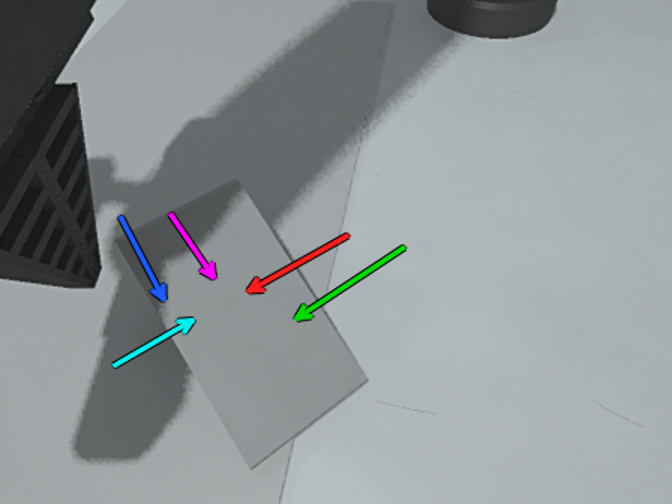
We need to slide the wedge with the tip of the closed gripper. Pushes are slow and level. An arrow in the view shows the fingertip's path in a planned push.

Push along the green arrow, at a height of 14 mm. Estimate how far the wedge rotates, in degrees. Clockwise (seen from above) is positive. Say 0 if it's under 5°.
15
